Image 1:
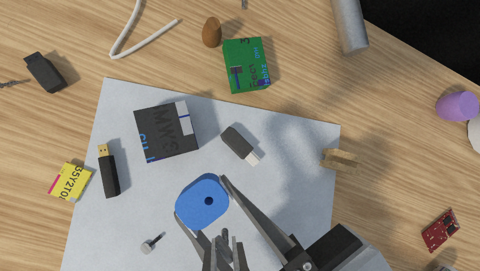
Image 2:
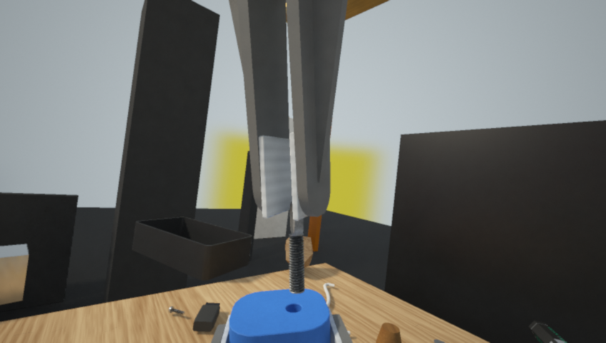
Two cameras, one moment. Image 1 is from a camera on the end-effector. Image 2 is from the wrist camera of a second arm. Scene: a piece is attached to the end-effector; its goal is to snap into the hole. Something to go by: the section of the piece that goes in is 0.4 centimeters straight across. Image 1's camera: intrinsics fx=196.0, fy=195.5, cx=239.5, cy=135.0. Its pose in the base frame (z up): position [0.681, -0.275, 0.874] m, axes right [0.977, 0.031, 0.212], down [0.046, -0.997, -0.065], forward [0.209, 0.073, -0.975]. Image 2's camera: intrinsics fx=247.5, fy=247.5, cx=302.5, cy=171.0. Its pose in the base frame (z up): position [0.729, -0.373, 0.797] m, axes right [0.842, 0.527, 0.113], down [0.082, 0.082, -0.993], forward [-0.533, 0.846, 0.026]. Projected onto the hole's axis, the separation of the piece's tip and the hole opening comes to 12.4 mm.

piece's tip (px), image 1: (224, 231)
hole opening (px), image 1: (208, 201)
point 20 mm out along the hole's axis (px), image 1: (206, 216)
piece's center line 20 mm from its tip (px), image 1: (224, 251)
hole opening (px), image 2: (293, 307)
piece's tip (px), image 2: (297, 291)
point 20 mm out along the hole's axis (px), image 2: (292, 243)
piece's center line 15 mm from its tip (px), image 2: (296, 230)
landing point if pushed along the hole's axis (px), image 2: (298, 340)
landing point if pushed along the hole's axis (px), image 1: (224, 220)

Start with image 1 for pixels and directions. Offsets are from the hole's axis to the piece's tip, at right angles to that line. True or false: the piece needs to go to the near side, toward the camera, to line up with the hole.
True

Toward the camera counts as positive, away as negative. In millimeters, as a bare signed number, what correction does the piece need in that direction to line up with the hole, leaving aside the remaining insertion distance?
11.8

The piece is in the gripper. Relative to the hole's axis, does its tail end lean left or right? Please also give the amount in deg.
left, 3°

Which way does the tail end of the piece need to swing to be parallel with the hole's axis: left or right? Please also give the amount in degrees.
right, 3°

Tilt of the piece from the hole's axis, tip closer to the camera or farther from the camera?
farther

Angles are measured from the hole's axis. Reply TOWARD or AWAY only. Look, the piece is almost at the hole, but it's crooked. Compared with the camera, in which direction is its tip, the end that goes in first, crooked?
AWAY

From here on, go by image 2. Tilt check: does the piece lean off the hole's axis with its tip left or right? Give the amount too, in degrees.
left, 1°
